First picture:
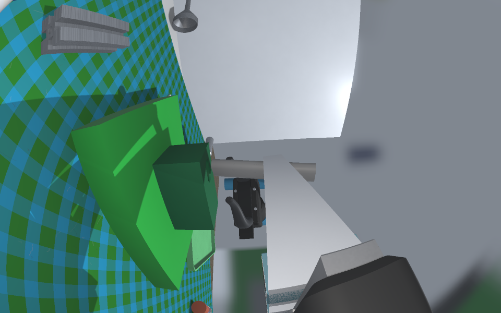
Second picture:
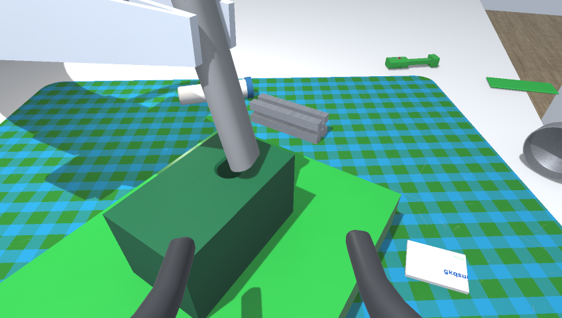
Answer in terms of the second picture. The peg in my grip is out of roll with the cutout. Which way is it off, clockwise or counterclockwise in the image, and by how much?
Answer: Counterclockwise, by 16°.
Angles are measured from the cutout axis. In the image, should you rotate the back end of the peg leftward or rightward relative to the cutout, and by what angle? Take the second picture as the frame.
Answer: Rightward, 11°
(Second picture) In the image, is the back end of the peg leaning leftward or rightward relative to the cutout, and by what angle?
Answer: Leftward, 11°
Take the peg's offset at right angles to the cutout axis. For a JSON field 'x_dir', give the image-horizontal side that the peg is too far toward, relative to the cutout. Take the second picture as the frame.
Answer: right
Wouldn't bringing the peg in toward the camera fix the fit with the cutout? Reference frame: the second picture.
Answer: No
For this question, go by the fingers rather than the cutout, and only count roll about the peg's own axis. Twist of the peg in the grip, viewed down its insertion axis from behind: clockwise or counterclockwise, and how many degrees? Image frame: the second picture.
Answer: Counterclockwise 9°
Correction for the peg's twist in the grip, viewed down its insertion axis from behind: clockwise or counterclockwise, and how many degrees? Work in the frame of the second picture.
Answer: Clockwise 9°
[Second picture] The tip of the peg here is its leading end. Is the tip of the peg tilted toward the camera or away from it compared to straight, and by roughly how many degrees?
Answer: Toward the camera, 11°
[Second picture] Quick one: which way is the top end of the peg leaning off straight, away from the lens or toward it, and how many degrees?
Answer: Away from the lens, 11°
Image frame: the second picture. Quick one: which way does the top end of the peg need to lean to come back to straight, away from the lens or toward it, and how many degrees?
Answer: Toward the lens, 11°
